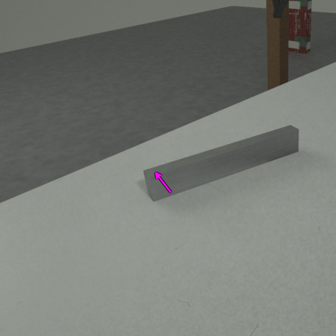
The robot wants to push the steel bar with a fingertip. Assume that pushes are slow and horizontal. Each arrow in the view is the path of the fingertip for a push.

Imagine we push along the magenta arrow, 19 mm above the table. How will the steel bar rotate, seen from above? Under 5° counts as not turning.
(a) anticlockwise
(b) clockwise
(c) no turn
b
